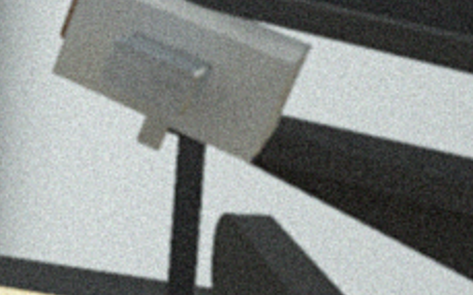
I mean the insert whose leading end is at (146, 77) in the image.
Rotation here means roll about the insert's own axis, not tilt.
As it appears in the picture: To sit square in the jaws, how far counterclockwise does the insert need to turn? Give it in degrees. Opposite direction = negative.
5
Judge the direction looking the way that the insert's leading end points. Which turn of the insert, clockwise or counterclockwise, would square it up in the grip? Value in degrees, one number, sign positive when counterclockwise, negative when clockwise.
-5
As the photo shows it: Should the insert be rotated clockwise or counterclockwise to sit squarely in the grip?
counterclockwise
